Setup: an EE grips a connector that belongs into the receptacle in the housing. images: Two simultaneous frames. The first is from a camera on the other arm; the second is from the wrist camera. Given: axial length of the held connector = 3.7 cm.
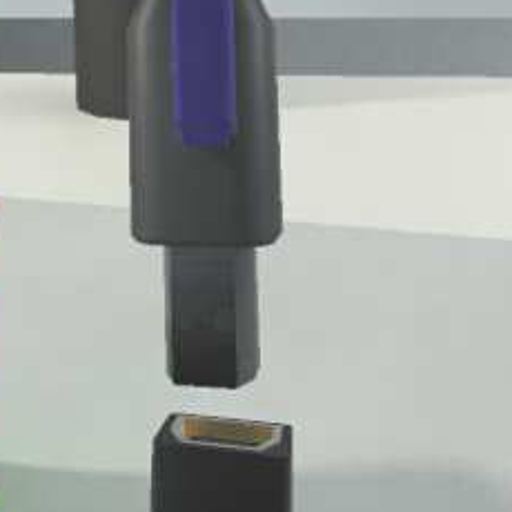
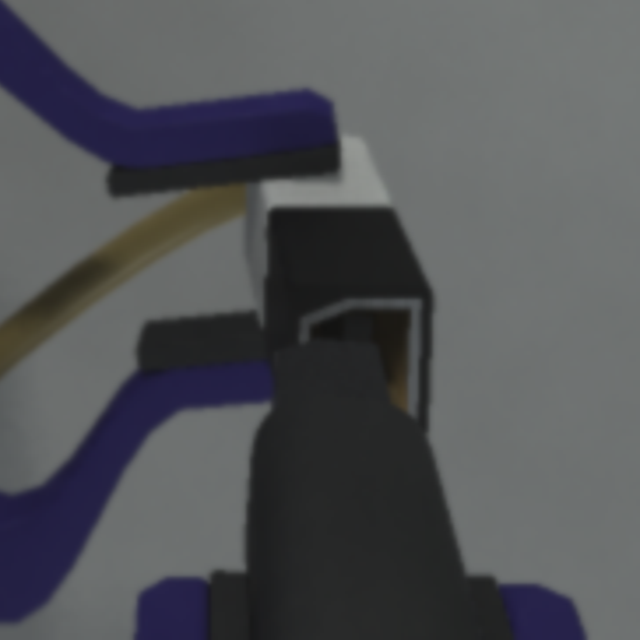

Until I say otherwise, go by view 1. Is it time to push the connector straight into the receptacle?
No. Swing the connector's rear end 3° right and 5° away from the camera, pivoting on its tip. Twist it 3° counterclockwise, as seen from its rear end. Shift the connector 1.4 mm right and 3.7 mm away from the camera. Then slide it straight in.
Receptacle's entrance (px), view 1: [225, 433]
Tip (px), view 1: [211, 376]
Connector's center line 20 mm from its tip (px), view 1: [205, 150]
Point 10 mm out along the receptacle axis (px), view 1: [227, 318]
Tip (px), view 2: [322, 393]
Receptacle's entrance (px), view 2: [358, 362]
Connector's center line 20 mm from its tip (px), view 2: [351, 584]
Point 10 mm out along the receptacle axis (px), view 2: [386, 446]
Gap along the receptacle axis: 5.5 mm
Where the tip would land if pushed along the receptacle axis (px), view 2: [310, 349]
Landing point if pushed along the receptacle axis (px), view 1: [209, 442]
